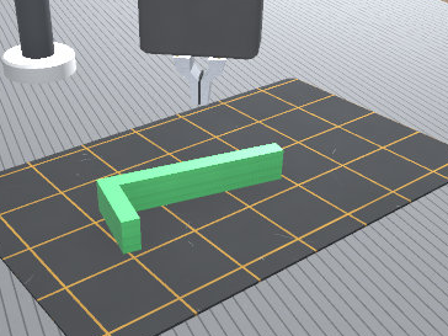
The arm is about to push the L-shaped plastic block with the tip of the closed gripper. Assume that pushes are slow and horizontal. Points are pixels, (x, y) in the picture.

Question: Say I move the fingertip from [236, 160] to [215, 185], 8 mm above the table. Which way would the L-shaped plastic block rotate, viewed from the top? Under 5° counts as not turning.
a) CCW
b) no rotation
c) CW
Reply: c
